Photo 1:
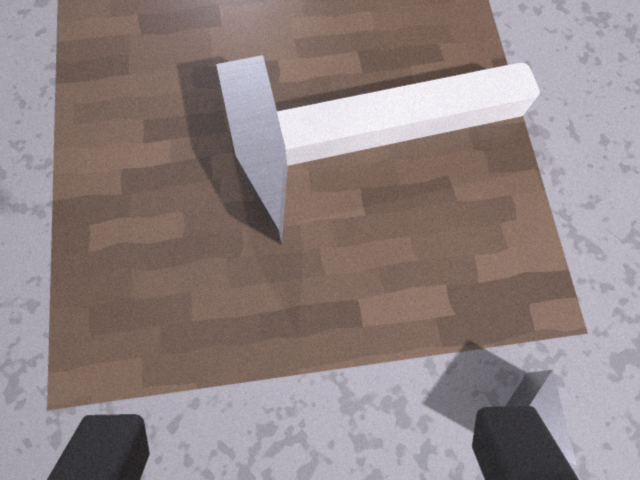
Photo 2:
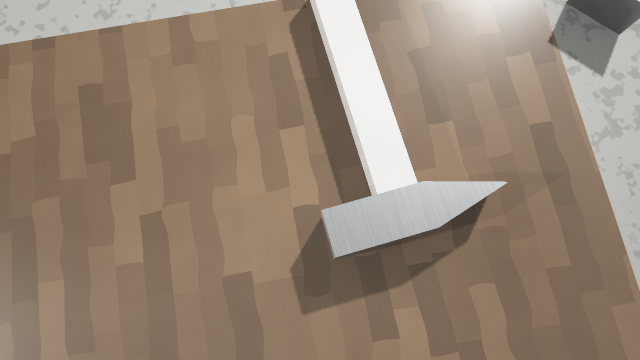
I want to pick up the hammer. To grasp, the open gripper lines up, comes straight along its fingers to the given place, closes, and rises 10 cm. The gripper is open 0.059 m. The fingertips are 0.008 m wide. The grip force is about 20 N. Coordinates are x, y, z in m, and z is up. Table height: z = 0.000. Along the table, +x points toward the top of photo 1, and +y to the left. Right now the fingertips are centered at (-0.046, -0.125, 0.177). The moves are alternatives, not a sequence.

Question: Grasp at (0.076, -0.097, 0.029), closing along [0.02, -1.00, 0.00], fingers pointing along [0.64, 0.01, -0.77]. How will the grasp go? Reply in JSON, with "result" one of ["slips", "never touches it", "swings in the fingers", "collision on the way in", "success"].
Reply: {"result": "slips"}

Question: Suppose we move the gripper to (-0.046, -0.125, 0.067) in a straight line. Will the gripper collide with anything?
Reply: No.
